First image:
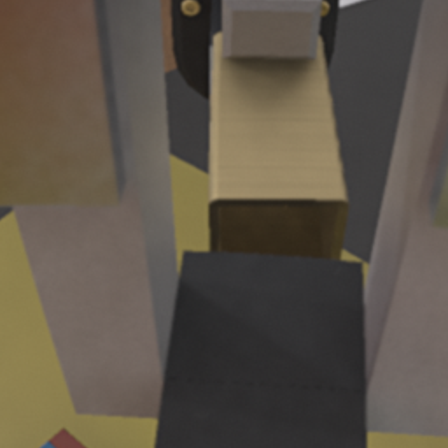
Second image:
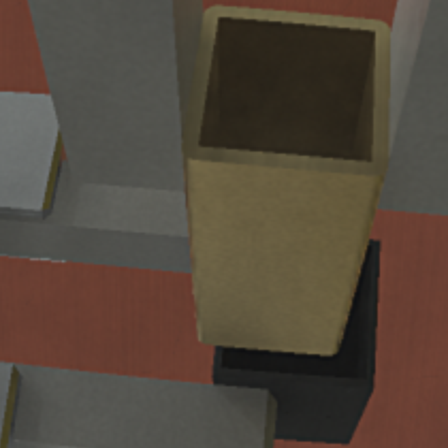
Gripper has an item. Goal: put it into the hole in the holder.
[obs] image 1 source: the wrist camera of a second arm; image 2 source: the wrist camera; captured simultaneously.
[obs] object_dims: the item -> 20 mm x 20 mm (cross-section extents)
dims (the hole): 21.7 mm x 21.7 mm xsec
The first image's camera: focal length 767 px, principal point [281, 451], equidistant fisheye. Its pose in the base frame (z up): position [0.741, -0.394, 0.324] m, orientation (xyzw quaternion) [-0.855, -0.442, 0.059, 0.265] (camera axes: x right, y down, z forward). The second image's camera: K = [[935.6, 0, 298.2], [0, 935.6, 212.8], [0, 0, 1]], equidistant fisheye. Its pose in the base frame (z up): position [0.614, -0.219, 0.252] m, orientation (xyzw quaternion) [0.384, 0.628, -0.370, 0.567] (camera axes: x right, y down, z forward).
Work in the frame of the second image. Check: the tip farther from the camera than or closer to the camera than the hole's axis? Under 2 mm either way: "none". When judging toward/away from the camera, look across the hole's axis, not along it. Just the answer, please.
none

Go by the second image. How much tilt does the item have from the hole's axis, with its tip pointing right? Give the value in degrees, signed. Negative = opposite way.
-1

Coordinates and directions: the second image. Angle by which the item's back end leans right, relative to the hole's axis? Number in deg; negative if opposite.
1

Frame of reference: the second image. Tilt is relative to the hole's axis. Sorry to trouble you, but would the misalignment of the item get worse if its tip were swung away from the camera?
No

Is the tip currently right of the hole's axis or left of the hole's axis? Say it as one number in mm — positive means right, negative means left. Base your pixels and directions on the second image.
-4

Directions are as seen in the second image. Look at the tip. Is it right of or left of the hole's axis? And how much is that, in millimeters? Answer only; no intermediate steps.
4 mm left
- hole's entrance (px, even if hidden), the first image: [269, 309]
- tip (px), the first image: [276, 247]
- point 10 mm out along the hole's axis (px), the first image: [273, 258]
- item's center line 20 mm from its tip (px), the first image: [271, 163]
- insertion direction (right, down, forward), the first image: [-0.04, 0.88, -0.47]
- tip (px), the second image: [273, 285]
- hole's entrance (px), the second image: [298, 305]
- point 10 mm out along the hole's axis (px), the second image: [301, 282]
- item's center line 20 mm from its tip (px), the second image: [279, 216]
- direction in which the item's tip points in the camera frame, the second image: [-0.06, 0.50, 0.86]
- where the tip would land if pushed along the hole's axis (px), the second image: [272, 305]
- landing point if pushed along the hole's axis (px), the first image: [273, 292]
